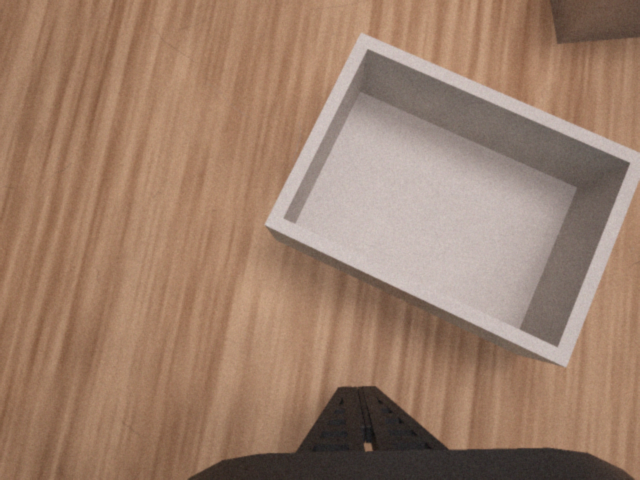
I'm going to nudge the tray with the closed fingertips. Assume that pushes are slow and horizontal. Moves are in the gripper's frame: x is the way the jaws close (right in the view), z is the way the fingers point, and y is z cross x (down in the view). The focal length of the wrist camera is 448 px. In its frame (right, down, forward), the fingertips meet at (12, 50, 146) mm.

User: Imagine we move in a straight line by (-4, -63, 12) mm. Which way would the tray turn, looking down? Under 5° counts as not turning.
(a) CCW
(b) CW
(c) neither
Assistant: b

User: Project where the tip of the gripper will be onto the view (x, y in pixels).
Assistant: (340, 203)

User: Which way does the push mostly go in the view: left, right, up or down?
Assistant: up

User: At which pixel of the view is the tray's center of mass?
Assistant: (440, 205)
